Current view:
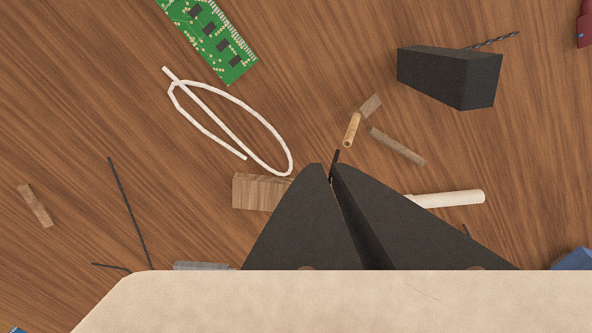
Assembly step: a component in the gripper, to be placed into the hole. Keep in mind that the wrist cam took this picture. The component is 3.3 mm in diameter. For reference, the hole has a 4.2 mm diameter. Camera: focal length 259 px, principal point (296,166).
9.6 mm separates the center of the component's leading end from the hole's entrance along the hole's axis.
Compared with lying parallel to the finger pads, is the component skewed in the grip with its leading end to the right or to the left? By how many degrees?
right, 16°
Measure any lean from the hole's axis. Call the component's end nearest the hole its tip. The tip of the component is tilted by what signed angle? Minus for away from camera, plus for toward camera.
-5°
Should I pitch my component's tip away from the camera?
No.
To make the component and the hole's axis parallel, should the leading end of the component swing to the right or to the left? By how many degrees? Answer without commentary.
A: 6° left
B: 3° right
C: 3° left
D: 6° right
B
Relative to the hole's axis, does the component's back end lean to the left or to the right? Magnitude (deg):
right, 3°
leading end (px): (338,150)
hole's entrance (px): (346,143)
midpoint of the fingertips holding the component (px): (326,174)
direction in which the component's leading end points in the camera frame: [0.28, -0.59, 0.76]
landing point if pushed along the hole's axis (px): (340,142)
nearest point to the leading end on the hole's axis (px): (344,151)
